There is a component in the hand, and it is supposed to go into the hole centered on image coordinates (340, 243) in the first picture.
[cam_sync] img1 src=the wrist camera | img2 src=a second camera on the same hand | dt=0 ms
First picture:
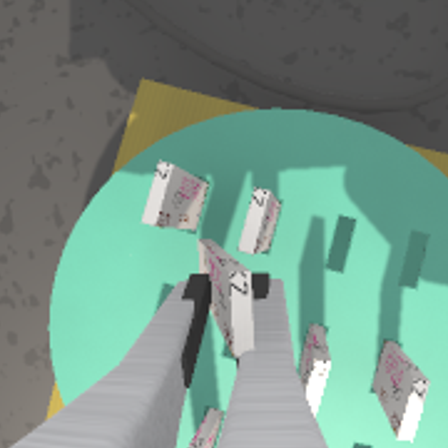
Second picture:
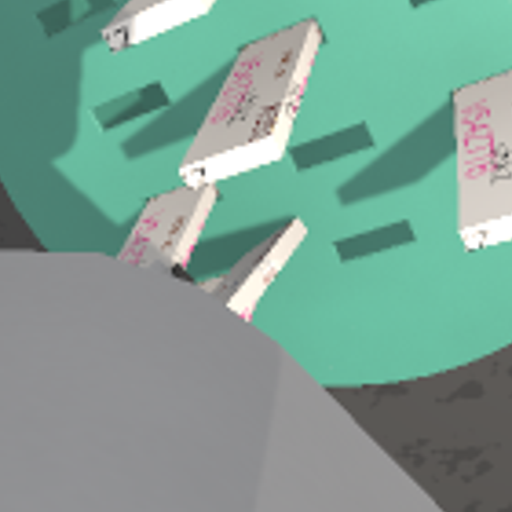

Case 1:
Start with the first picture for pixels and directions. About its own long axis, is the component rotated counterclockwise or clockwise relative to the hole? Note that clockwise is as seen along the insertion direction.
counterclockwise
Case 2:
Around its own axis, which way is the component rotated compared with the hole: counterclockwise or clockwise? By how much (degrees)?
17 degrees counterclockwise
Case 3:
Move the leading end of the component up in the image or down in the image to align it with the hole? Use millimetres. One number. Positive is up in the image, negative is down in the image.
6.4
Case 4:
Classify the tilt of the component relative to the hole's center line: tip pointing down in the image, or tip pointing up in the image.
up
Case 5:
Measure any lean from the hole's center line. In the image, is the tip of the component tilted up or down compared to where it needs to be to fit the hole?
up
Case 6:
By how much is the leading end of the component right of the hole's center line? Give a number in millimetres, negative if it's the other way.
-41.6
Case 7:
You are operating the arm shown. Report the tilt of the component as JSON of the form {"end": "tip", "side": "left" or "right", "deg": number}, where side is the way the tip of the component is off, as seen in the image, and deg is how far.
{"end": "tip", "side": "left", "deg": 13}
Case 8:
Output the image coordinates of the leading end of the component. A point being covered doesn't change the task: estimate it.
(205, 263)
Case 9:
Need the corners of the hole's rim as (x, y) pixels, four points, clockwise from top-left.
(339, 214), (356, 218), (342, 271), (325, 267)
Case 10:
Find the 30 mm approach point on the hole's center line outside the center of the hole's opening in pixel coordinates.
(347, 244)
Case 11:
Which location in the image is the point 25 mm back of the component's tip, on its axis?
(212, 273)
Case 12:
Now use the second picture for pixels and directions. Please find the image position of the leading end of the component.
(275, 243)
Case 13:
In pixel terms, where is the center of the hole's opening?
(129, 108)
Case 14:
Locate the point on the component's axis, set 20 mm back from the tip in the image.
(248, 276)
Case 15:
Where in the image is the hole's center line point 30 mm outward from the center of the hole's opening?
(81, 174)
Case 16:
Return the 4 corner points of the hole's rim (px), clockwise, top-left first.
(90, 111), (157, 82), (169, 104), (102, 132)
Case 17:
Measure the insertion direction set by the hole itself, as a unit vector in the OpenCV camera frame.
[0.34, -0.50, 0.80]
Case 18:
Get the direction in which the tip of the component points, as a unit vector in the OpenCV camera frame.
[0.45, -0.28, 0.85]
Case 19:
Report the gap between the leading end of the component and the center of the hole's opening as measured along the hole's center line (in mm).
3.9
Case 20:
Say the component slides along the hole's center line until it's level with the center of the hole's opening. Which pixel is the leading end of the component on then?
(278, 234)
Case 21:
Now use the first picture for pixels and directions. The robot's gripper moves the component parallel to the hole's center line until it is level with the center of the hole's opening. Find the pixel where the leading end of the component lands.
(207, 263)
